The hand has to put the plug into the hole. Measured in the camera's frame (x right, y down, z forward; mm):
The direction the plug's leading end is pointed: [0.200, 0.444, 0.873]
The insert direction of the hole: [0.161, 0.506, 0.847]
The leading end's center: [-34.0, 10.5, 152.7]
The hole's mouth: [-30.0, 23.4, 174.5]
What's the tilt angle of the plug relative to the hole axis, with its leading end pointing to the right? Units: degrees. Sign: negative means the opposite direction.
2
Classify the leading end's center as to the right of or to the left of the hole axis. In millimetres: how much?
0.1 mm right
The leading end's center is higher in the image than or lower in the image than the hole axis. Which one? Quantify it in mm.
0.1 mm lower
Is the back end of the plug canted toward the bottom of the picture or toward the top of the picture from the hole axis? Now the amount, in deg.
4° down
